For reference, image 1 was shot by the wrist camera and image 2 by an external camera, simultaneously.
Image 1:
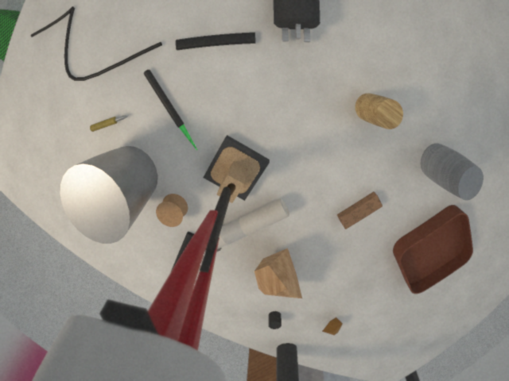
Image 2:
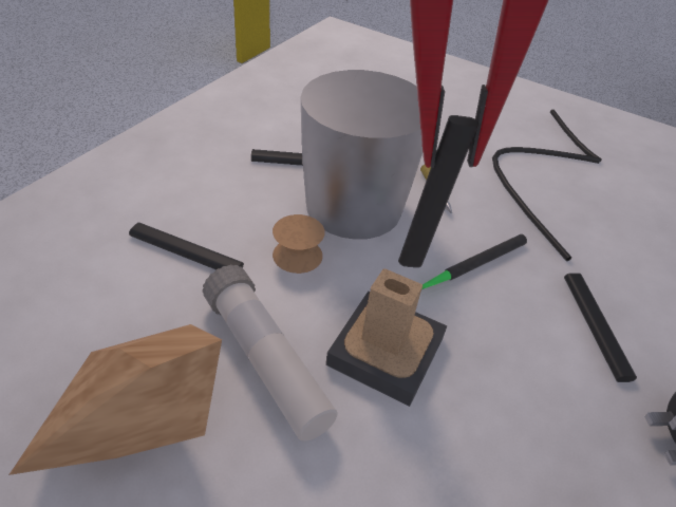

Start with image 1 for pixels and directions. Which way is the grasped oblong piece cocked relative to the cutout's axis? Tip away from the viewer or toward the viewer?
Away
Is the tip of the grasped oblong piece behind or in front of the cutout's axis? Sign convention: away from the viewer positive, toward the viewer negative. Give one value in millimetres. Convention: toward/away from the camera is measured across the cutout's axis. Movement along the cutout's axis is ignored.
-4
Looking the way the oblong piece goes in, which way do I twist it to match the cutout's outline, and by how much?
Clockwise, 29°
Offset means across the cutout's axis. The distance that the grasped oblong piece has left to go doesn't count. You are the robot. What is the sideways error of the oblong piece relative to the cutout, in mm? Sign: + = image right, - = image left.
-2 mm
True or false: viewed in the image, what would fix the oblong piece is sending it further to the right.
True
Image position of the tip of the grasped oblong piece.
(226, 193)
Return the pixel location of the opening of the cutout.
(230, 189)
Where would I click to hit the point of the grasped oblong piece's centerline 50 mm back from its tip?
(218, 217)
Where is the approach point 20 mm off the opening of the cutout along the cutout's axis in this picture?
(227, 198)
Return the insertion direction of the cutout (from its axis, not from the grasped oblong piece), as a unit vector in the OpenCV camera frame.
[0.05, -0.41, 0.91]
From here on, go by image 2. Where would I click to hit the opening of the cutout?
(396, 286)
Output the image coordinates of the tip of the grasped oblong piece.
(410, 262)
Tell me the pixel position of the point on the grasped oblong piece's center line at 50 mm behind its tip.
(438, 187)
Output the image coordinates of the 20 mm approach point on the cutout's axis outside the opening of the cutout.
(402, 260)
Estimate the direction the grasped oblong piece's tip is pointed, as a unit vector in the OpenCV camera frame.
[-0.16, 0.68, 0.71]
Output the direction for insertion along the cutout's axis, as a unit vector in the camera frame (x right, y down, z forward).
[-0.08, 0.71, 0.70]
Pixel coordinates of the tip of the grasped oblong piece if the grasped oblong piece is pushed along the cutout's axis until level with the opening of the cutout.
(404, 286)
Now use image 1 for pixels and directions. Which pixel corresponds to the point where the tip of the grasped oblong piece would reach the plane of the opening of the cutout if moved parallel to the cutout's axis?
(229, 185)
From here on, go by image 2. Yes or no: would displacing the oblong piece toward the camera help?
Yes
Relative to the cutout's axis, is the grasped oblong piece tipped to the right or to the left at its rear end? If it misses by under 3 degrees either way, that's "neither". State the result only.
Right
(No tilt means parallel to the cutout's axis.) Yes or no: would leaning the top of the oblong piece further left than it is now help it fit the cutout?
yes
